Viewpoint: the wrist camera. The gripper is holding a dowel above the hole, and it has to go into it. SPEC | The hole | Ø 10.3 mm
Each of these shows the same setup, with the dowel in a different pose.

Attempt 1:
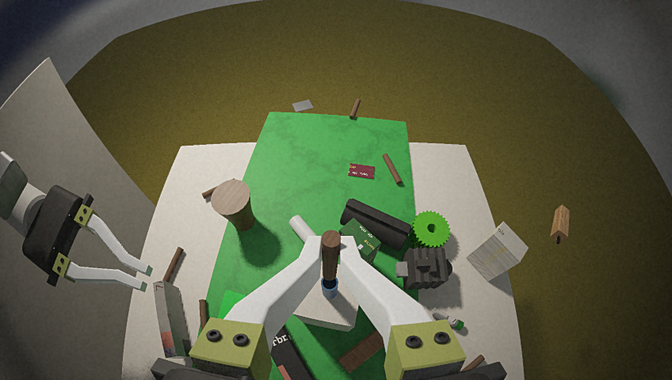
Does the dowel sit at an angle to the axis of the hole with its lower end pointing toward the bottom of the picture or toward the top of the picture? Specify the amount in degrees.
2° down

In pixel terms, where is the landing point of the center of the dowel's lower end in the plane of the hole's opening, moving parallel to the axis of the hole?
[329, 280]

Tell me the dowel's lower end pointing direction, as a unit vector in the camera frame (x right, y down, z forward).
[-0.03, 0.61, 0.79]

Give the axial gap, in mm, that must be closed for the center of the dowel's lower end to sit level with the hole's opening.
Unclear when looking along the axis: probably 8 to 28 mm. A look from the side would help.

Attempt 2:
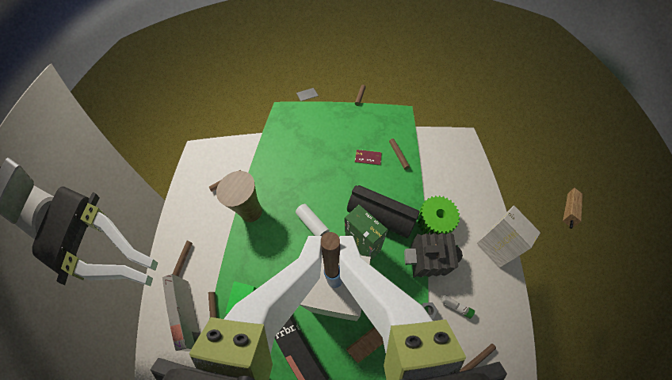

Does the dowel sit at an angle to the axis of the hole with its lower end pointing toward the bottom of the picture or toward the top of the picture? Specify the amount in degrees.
1° down

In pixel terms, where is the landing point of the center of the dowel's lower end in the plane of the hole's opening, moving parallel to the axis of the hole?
[332, 274]

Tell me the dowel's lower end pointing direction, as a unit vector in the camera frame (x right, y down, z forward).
[0.00, 0.56, 0.83]

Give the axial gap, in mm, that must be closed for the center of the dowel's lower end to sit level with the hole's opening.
Unclear when looking along the axis: probably 2 to 21 mm. A look from the side would help.

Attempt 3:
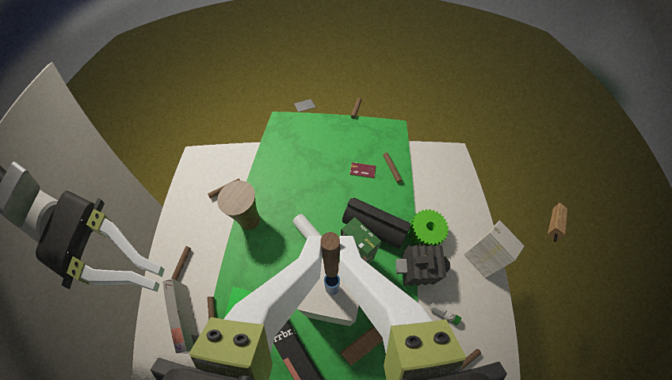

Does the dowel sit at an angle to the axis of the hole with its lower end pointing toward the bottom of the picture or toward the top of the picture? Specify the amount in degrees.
0°

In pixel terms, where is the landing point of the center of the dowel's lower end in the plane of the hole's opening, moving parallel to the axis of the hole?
[331, 280]

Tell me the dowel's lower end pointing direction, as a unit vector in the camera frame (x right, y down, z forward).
[0.00, 0.56, 0.83]

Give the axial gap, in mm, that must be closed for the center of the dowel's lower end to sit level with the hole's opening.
Unclear when looking along the axis: probably 20 to 41 mm. A look from the side would help.

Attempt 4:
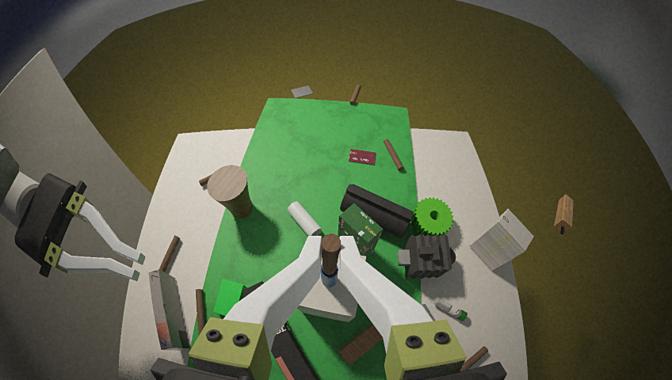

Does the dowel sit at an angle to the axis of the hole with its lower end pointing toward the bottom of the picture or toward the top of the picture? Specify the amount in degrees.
2° up

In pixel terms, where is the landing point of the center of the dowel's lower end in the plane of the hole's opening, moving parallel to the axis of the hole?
[329, 269]

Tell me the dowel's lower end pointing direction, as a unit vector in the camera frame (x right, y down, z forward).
[-0.04, 0.52, 0.86]

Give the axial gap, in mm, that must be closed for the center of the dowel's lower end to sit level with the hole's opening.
Unclear when looking along the axis: probably 0 to 14 mm. A look from the side would help.
